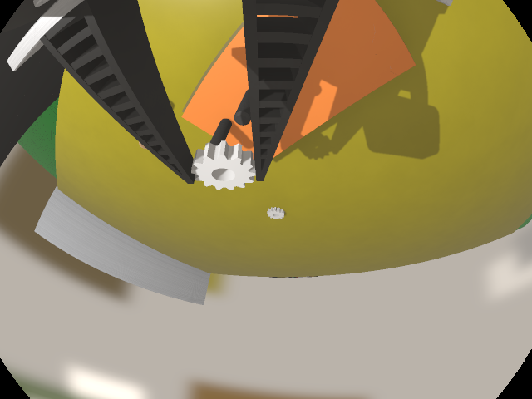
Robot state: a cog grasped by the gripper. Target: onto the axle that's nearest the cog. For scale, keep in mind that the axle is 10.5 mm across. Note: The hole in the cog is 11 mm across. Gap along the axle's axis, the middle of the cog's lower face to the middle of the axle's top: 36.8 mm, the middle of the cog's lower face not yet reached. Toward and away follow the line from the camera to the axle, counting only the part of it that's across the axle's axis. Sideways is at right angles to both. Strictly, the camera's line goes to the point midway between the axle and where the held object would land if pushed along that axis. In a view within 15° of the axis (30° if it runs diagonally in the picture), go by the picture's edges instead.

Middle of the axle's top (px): (241, 119)
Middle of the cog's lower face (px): (224, 161)
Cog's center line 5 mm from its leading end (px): (223, 170)
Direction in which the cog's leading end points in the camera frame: [-0.02, -0.90, 0.43]
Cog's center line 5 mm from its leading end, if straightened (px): (221, 169)
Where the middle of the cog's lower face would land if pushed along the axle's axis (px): (241, 118)
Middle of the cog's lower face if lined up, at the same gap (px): (225, 163)

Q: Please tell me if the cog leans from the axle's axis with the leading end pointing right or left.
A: Left

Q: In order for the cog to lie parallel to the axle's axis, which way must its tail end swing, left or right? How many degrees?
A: Left, 11°

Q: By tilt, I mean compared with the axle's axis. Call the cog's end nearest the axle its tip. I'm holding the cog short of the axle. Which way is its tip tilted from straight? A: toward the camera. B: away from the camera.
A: A

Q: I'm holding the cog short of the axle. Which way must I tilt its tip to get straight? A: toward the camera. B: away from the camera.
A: B
